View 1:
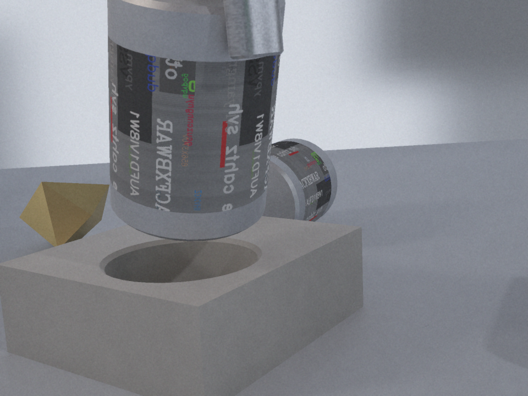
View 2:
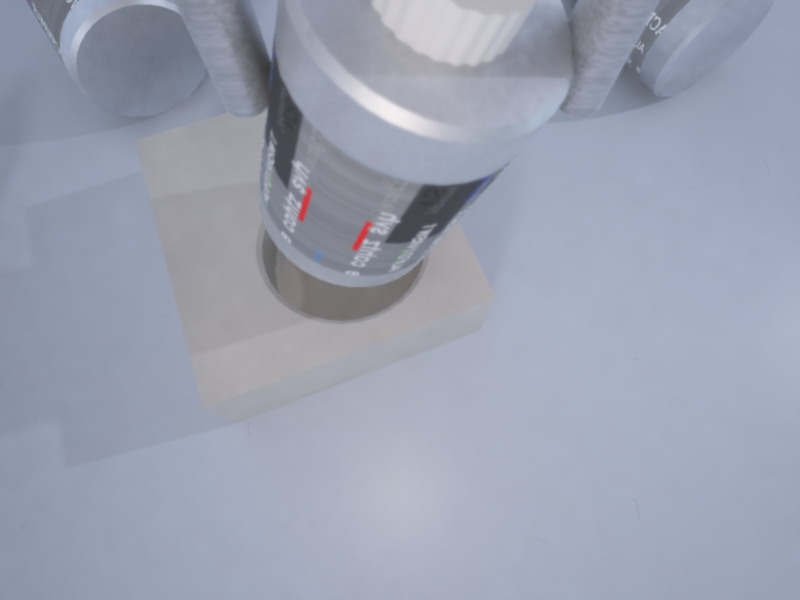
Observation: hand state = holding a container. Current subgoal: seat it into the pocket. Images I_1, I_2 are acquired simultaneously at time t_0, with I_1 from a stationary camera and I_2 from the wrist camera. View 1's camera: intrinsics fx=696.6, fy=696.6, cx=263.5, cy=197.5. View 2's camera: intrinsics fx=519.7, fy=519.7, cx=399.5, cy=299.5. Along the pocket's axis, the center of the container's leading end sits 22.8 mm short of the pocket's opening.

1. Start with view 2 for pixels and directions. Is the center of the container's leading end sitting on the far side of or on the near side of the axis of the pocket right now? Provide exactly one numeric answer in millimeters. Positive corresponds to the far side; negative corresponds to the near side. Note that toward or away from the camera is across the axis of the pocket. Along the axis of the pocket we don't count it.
2
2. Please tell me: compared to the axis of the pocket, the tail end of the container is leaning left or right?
Right
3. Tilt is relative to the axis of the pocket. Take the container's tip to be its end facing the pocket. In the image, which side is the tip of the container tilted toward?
Left
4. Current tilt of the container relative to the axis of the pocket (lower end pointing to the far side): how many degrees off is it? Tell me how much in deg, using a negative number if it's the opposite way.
6
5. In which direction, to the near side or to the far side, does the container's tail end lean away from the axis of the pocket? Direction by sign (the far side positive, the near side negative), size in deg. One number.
-6
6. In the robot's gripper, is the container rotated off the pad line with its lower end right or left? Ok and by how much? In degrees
17° left
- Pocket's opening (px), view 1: (181, 257)
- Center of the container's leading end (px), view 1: (188, 204)
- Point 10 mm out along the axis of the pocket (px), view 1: (179, 233)
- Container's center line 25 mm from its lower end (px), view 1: (191, 148)
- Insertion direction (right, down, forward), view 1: [0.05, 0.98, 0.20]
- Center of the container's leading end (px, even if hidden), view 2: (350, 204)
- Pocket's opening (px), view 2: (343, 241)
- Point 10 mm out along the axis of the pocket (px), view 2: (340, 228)
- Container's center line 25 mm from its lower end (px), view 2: (368, 165)
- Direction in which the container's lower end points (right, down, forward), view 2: [-0.30, 0.30, 0.91]
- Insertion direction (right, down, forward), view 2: [0.00, 0.36, 0.93]
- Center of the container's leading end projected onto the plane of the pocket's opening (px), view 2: (356, 235)
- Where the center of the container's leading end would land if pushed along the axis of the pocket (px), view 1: (192, 258)
